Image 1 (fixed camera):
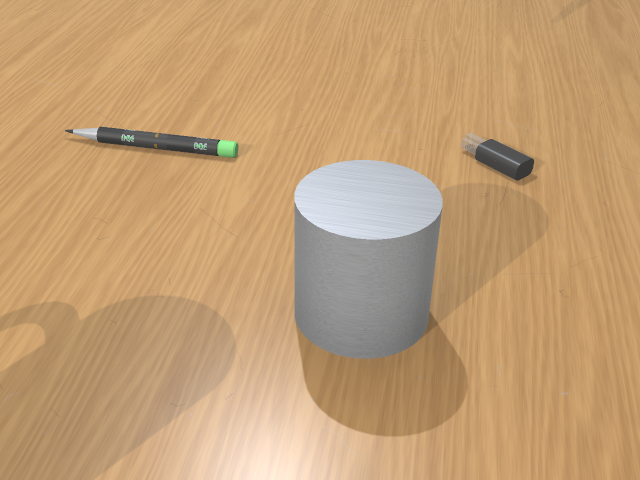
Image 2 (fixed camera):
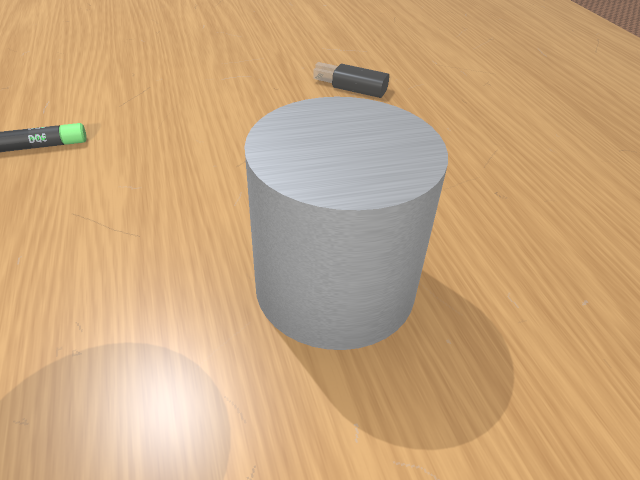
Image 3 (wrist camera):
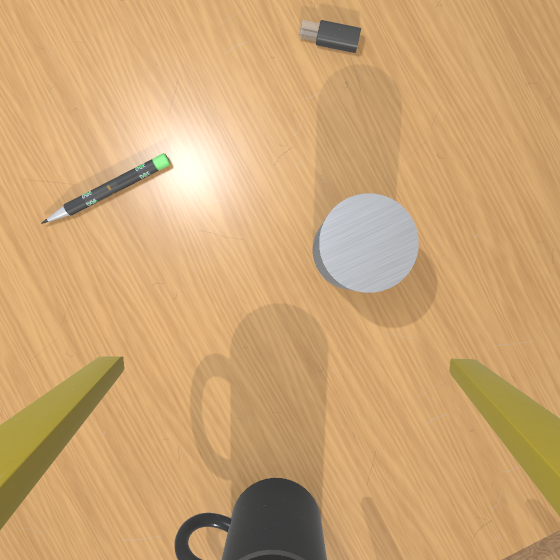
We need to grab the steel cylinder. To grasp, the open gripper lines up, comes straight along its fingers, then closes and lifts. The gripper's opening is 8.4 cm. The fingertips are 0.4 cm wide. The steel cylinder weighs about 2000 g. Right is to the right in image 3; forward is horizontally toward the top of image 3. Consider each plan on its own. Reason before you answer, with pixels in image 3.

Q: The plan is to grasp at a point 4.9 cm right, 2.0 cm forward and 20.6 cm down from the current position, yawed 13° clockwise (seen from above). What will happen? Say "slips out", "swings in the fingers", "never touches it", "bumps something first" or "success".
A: Open fingertips: [296, 267] and [404, 292]
Their height above the table: 3.9 cm
Way in: clear.
The fingers overlap it by 3.1 cm from their tips.
They meet a corner or a slope.
That's too steep for friction to hold.
Answer: slips out

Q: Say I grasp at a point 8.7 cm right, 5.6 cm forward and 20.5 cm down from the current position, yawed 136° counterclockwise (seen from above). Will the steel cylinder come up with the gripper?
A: Open fingertips: [360, 195] and [440, 272]
Their height above the table: 4.0 cm
Way in: clear.
The fingers overlap it by 3.0 cm from their tips.
They only catch its edge, so the first finger pushes it aside.
Answer: No
